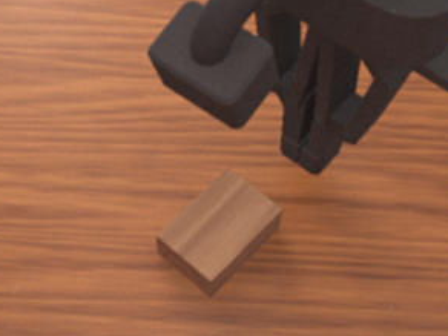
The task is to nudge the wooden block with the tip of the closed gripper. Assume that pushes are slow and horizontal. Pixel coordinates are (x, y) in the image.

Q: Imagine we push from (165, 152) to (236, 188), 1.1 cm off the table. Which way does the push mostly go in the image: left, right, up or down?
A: right

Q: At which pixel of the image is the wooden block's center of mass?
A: (219, 231)

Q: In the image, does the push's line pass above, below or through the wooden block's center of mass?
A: Above it

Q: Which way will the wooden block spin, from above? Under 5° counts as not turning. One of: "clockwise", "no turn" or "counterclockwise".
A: clockwise
